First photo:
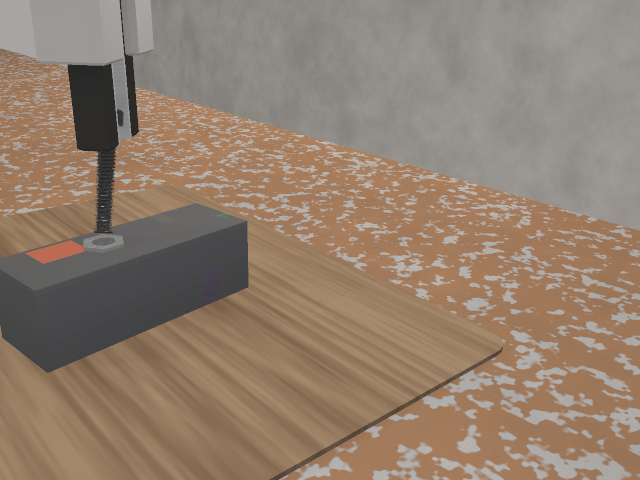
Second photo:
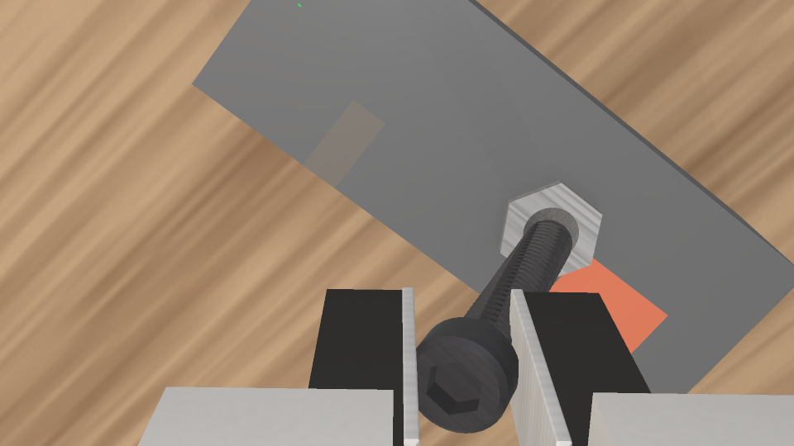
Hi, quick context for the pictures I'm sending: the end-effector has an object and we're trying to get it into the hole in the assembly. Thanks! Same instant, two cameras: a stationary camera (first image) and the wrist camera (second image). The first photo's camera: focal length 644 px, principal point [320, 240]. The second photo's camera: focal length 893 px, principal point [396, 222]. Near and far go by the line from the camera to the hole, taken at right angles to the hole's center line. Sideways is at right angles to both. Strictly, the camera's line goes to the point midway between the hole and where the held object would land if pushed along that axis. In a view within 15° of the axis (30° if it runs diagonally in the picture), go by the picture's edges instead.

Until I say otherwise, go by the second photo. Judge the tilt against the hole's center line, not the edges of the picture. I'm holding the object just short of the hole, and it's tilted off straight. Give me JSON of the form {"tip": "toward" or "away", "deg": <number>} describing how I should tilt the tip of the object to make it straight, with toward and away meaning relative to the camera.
{"tip": "toward", "deg": 10}
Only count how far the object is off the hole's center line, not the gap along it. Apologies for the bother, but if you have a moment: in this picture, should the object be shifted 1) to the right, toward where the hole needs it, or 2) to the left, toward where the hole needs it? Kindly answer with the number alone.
1
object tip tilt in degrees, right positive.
19
